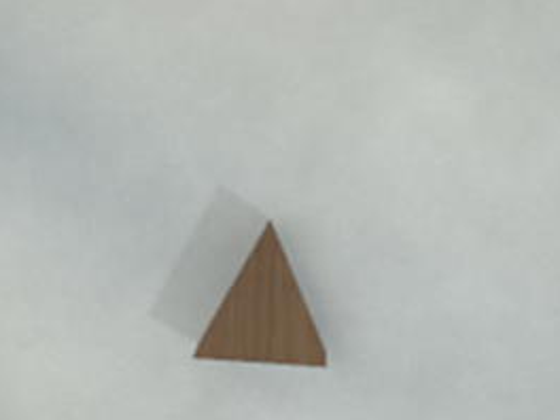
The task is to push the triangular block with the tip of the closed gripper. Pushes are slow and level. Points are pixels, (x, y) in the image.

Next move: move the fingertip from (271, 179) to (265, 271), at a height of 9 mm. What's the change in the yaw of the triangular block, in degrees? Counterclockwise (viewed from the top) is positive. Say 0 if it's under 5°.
0
